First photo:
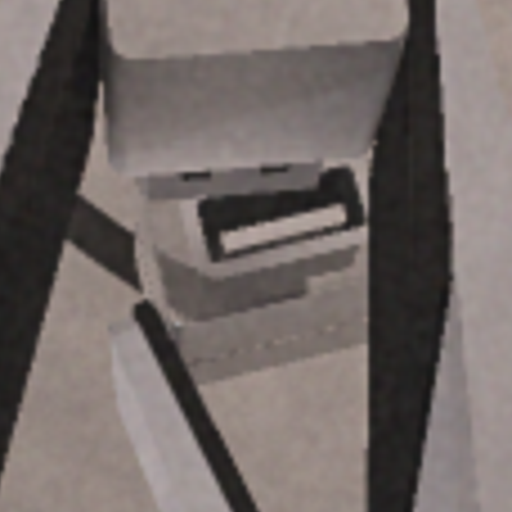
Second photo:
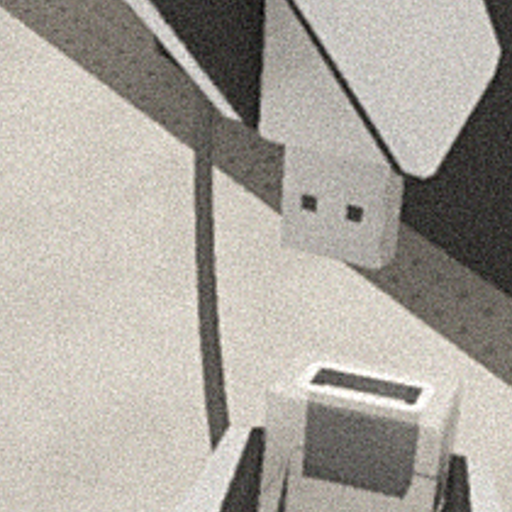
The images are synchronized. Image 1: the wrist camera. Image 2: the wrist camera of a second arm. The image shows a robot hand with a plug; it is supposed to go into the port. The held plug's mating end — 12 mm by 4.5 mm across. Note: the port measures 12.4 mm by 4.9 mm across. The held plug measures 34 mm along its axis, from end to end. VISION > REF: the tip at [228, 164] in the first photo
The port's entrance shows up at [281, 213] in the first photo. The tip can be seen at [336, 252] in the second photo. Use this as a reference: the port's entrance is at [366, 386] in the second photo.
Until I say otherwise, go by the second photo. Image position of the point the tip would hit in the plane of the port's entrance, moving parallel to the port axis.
[326, 376]
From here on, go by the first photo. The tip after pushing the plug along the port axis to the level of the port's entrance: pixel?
[220, 225]
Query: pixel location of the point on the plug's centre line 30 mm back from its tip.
[251, 10]
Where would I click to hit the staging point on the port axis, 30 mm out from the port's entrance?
[310, 80]
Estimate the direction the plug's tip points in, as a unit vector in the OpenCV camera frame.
[-0.03, 0.48, 0.88]
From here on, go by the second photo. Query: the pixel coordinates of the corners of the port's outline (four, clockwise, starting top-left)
[320, 366], [424, 387], [414, 407], [307, 384]
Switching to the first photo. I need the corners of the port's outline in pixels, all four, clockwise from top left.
[194, 201], [350, 163], [368, 225], [210, 264]
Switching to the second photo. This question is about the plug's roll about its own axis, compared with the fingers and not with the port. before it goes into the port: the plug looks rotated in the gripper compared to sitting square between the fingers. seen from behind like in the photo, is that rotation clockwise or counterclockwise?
counterclockwise
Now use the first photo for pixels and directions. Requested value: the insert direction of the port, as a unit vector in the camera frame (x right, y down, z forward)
[-0.02, 0.49, 0.87]
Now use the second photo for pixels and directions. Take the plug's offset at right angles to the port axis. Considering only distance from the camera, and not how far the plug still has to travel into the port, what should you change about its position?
Move it closer to the camera
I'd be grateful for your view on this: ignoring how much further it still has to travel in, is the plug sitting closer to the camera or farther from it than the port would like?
farther
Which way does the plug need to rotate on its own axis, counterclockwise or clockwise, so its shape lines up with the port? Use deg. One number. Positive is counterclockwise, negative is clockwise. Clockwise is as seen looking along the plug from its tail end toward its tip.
9
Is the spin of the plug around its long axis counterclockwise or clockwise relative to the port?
clockwise
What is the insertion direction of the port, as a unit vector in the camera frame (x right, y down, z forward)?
[-0.08, 0.91, 0.41]
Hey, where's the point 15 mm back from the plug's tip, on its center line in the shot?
[347, 117]
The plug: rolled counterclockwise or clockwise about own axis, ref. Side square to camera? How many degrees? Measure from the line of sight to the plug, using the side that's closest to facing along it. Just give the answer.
clockwise, 24°
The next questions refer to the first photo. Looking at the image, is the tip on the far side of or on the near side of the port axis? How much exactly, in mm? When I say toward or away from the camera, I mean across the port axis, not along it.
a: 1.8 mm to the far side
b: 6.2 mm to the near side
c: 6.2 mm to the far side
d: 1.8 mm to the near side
d
